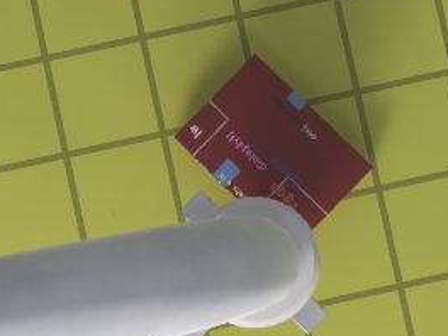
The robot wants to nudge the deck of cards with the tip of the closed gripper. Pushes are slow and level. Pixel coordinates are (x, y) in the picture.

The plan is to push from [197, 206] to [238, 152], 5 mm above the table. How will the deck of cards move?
It slides, and turns clockwise by about 15° (seen from above).
